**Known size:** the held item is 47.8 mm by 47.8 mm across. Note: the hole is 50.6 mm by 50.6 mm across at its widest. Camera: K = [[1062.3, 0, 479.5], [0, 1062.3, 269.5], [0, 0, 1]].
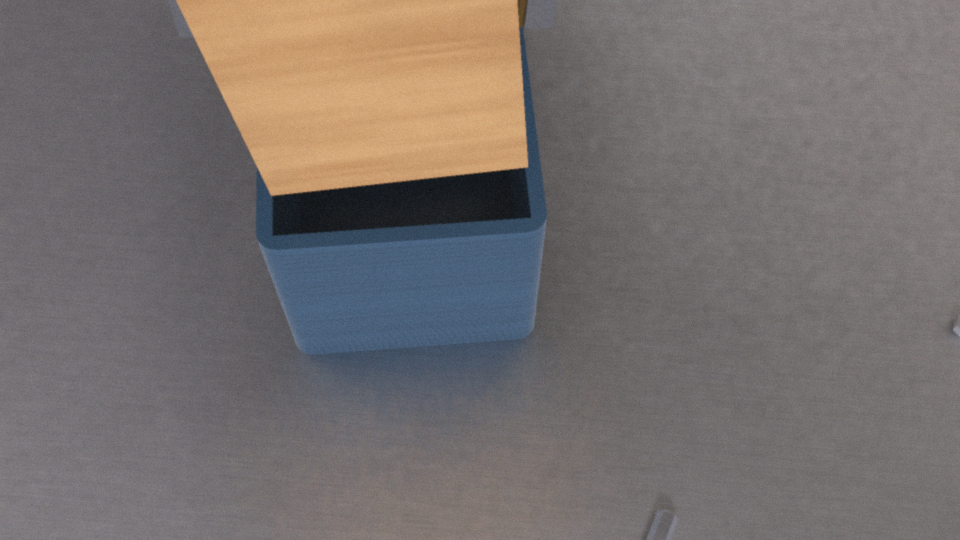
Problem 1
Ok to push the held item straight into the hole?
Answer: No. Swing the held item's rear end 5° right, pivoting on its lower end. Then slide it straight in.
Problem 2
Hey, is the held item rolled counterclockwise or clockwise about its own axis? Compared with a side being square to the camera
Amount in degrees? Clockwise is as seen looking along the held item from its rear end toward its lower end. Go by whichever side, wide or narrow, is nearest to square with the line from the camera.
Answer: Clockwise, 8°
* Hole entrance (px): (396, 120)
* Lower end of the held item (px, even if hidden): (393, 79)
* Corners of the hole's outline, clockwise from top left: (274, 32), (506, 18), (531, 217), (272, 235)
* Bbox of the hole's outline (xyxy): [272, 18, 531, 235]
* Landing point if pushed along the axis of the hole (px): (398, 119)
